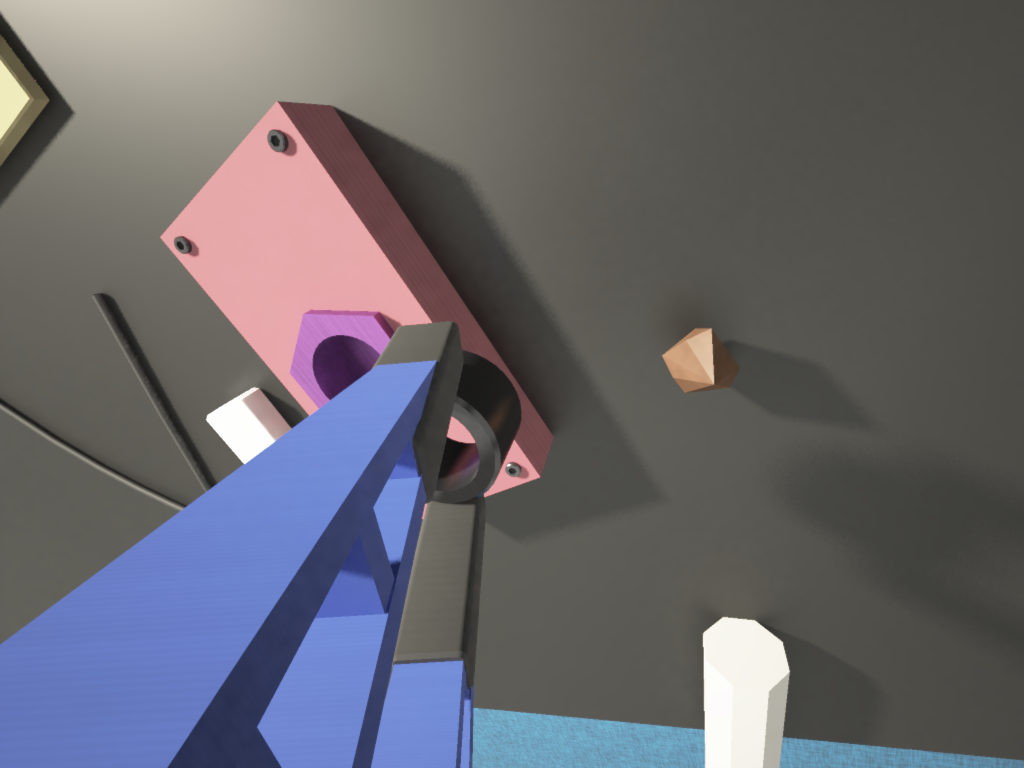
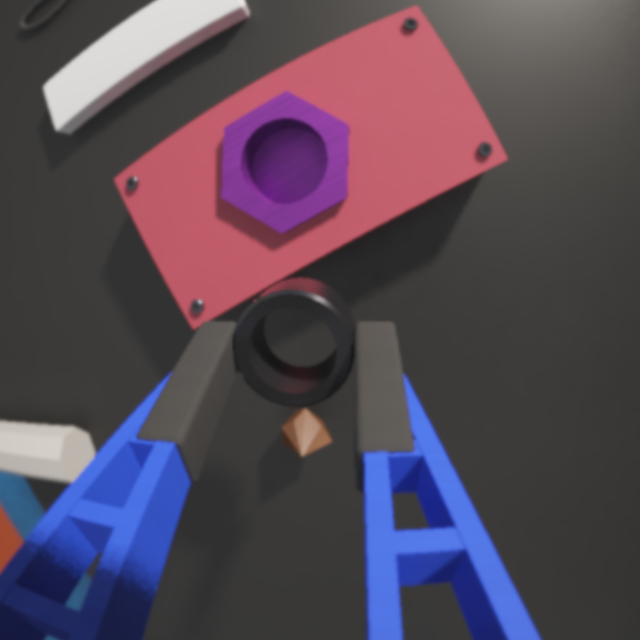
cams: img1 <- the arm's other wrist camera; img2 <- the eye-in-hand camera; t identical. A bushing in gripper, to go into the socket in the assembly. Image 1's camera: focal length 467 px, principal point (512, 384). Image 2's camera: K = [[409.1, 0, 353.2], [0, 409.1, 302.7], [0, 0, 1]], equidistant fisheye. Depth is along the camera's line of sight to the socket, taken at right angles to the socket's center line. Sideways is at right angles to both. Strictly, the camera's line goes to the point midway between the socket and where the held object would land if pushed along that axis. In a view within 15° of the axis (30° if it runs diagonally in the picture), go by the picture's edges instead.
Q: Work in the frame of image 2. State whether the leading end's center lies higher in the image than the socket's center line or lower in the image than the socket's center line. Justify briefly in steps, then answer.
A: Leading end at (301, 330), socket at (283, 160)
Gap along the axis ≈ 23.9 mm
Pushed straight in, it lands at (311, 308)
Its miss has a component of 150.3 px toward the bottom of the picture
Scale that way ≈ 3.58 px/mm
Offset = 150.3 / 3.58 = 42.0 mm
Answer: Lower
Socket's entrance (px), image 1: (352, 377)
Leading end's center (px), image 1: (461, 406)
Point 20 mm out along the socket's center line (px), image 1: (305, 415)
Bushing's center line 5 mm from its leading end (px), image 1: (452, 419)
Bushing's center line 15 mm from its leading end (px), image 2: (291, 352)
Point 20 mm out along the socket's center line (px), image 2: (269, 148)
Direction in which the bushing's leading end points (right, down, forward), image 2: [0.00, -0.21, 0.98]
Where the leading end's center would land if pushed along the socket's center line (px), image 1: (496, 356)

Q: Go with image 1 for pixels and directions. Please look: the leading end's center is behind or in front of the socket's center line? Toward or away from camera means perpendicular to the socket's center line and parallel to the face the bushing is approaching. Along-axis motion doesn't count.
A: In front

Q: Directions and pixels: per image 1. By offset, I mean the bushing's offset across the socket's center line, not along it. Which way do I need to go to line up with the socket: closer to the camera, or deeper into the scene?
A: Deeper into the scene.
